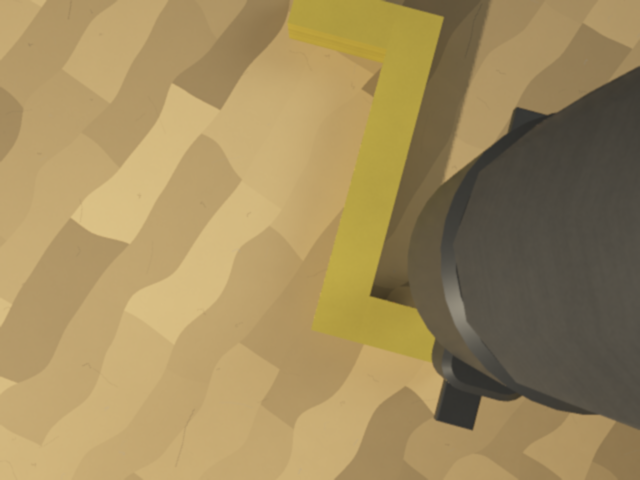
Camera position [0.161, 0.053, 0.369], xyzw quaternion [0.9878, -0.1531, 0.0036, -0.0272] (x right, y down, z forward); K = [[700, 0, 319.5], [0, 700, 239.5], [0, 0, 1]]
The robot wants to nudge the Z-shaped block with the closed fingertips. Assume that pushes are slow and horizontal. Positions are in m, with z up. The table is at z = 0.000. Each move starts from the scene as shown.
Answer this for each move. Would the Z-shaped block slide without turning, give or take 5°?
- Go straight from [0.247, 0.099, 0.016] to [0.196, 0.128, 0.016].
No.
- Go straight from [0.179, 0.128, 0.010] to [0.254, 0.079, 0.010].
No.
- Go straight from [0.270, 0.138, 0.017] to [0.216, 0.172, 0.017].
No.
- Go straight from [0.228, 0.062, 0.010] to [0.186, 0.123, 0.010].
Yes.
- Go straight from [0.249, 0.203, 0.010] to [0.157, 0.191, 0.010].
No.
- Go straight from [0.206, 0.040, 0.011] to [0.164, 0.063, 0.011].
No.
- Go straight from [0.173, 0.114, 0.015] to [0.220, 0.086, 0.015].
Yes.
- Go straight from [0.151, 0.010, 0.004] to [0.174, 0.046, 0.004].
Yes.
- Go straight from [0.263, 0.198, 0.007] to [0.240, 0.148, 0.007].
Yes.
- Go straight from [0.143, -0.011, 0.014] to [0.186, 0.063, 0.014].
Yes.
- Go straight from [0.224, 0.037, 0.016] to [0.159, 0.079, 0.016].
No.
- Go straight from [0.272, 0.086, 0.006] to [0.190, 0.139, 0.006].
No.
